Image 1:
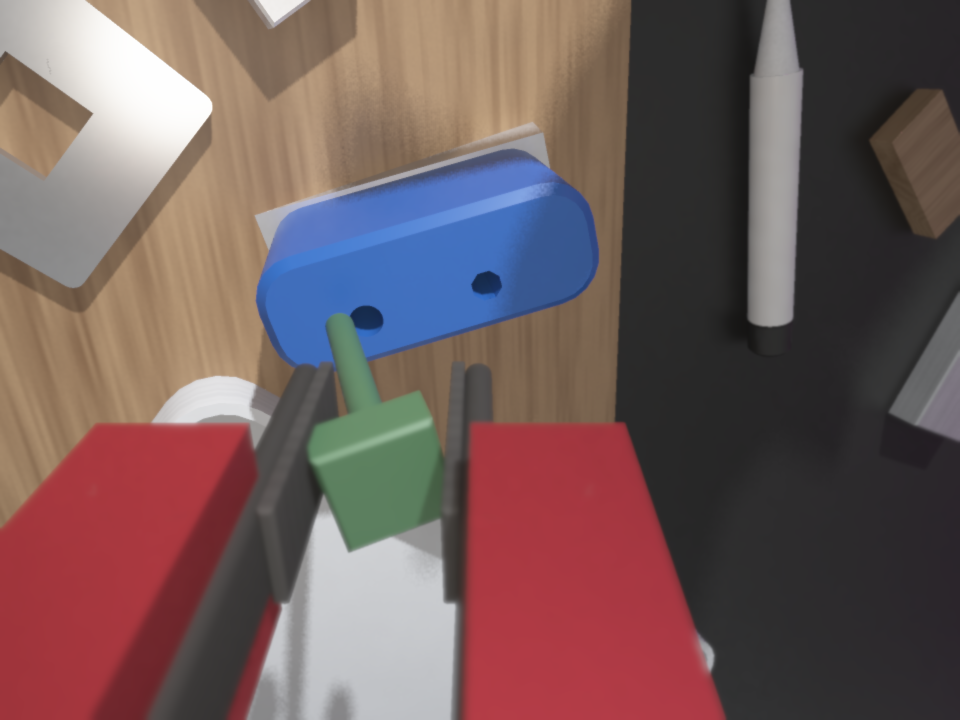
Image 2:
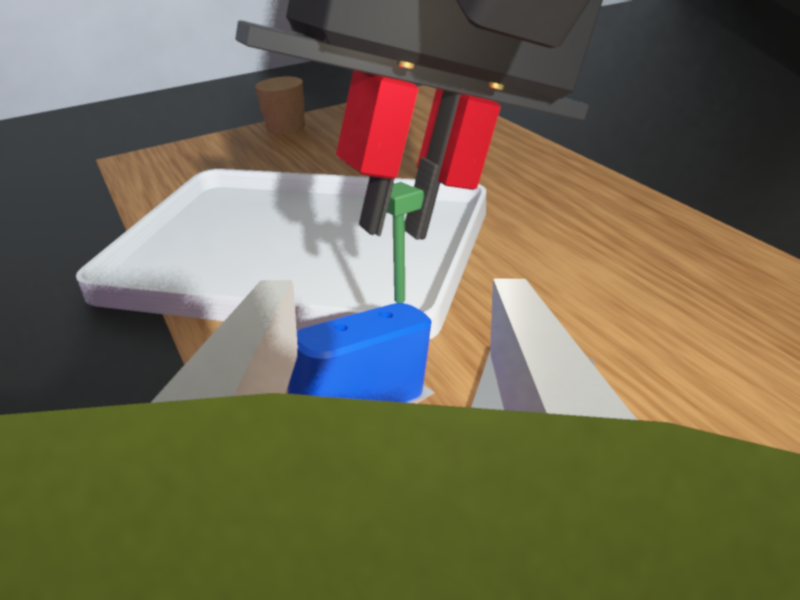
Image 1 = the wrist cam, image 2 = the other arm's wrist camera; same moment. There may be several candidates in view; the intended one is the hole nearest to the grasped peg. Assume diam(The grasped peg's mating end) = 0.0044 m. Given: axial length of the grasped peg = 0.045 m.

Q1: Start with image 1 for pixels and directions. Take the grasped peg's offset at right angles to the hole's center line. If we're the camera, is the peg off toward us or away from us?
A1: toward us
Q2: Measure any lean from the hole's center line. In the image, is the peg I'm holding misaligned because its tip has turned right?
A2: No
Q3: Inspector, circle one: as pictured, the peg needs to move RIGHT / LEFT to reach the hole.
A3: Right
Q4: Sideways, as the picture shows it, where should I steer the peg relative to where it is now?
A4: Further right
